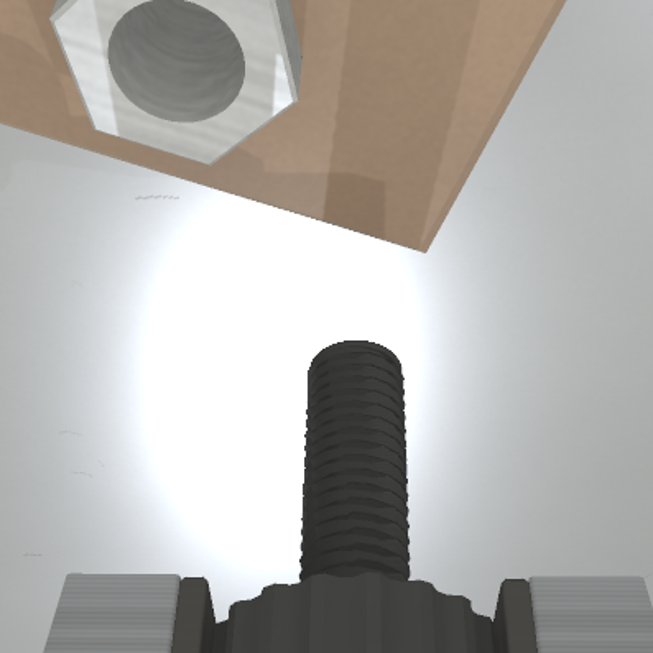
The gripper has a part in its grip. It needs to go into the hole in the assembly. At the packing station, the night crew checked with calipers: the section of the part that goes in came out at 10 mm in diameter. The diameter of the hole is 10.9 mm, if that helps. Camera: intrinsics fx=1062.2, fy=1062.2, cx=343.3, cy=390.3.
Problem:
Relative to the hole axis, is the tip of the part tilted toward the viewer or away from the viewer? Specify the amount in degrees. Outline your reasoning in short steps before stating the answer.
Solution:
Tip at [355, 369]
30 mm back along its center line: [354, 633]
If it were straight, that would be at [351, 627]
The difference has a component of 6.0 px away from the viewer
At about 6.21 px/mm, that's 6.0 / 6.21 = 1.0 mm
Its back end leans asin(1.0 / 30) = 2° that way, so its tip points toward the viewer
Final answer: 2 deg toward

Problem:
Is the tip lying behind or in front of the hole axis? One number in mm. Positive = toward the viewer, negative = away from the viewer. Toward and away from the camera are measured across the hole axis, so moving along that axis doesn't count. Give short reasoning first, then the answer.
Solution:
Tip at [355, 369], hole at [176, 63]
Gap along the axis ≈ 0.3 mm
Pushed straight in, it lands at [355, 367]
Its miss has a component of 278.8 px away from the viewer
Scale that way ≈ 8.57 px/mm
Offset = 278.8 / 8.57 = 32.5 mm
Final answer: -32.5

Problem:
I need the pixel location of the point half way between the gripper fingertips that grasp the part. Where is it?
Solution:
[354, 638]

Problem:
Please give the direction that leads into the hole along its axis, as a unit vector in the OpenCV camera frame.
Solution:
[0.02, -0.73, 0.68]

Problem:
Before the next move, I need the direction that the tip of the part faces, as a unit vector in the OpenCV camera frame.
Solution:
[0.01, -0.76, 0.65]
